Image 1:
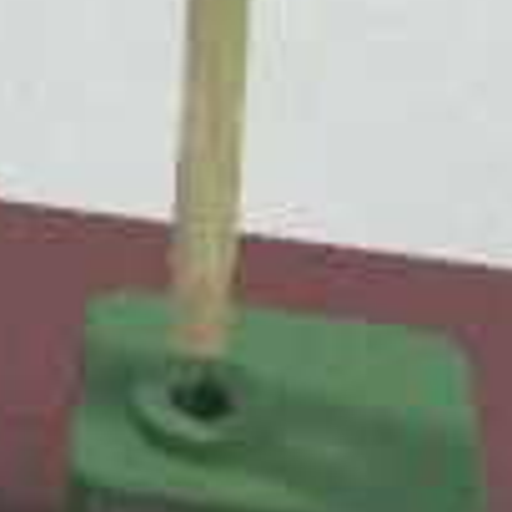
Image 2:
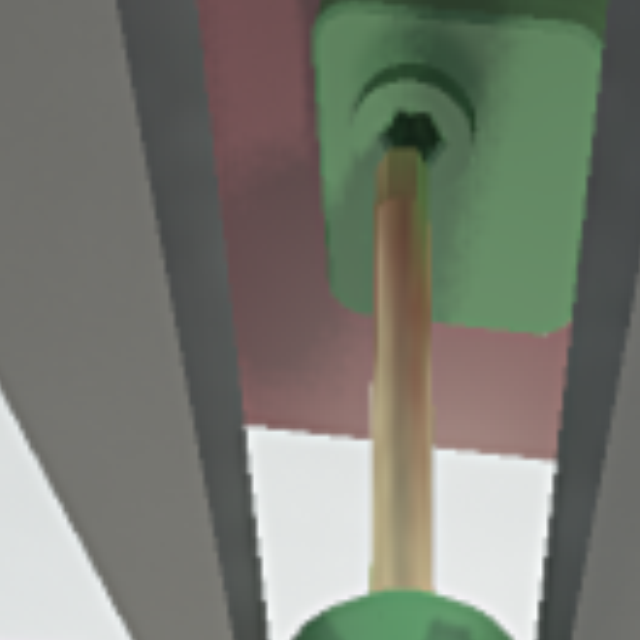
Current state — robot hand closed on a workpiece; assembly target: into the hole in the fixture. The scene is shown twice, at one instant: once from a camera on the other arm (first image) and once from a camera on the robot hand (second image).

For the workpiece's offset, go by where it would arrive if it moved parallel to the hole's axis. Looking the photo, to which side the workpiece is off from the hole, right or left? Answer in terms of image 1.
Left
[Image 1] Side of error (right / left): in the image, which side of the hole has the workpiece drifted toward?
Left
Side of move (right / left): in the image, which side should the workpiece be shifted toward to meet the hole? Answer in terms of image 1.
Right
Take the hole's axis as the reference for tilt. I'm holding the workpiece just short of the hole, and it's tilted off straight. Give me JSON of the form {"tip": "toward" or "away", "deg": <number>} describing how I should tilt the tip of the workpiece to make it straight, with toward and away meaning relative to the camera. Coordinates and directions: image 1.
{"tip": "away", "deg": 8}
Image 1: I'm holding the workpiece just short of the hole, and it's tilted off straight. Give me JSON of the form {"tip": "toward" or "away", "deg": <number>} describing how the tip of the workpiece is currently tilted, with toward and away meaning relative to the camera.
{"tip": "toward", "deg": 8}
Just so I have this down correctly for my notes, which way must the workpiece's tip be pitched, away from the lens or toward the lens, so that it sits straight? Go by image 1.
Away
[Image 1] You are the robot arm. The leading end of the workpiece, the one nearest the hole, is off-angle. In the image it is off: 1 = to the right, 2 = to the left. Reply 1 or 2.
1
